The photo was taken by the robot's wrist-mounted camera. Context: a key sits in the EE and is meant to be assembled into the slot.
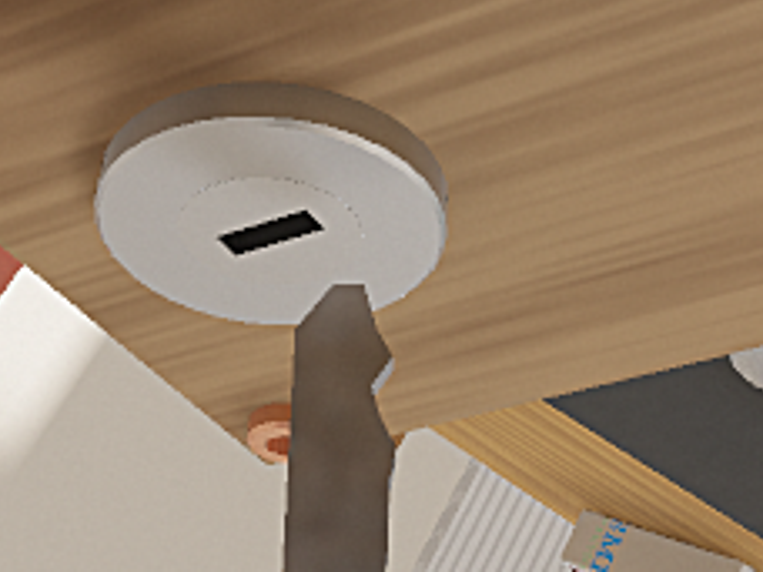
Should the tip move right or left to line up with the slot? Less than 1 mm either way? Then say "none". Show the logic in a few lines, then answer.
Tip at (348, 291), slot at (269, 232)
Gap along the axis ≈ 5.4 mm
Pushed straight in, it lands at (354, 218)
Its miss has a component of 82.4 px right
Scale that way ≈ 14.89 px/mm
Offset = 82.4 / 14.89 = 5.5 mm
Answer: left

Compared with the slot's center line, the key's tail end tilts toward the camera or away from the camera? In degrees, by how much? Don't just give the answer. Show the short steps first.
If it were straight, the key would be seen about 58° from end-on
It's seen about 62° from end-on
Its tail end leans 62 - 58 = 4° away from the camera, so its tip points toward the camera
Answer: away, 4 deg

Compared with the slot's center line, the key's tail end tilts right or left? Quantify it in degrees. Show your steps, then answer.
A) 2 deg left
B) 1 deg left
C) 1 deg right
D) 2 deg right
Tip at (348, 291)
10 mm back along its center line: (344, 448)
If it were straight, that would be at (338, 443)
The difference has a component of 7.2 px right
At about 16.96 px/mm, that's 7.2 / 16.96 = 0.4 mm
Its tail end leans asin(0.4 / 10) = 2° that way, so its tip points left
Answer: D

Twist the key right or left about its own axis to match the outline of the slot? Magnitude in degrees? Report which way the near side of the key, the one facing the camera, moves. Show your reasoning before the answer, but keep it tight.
Across its tip, its midline runs from (333, 291) to (364, 291)
Matched to the slot, that would run from (335, 294) to (362, 287)
So it's rolled about 29° right
Answer: left, 29 deg

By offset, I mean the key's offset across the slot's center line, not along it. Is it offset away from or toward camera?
Toward

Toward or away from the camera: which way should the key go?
Away from the camera
